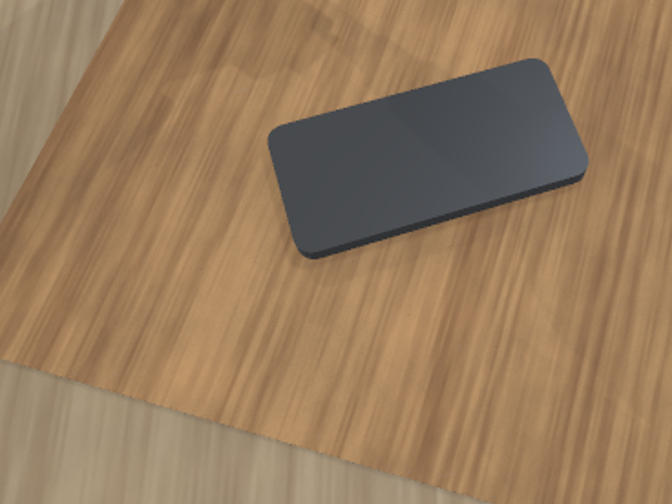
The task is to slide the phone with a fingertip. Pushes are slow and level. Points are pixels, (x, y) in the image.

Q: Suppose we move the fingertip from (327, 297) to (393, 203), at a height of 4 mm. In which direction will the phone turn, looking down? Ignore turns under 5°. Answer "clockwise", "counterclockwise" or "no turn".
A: clockwise
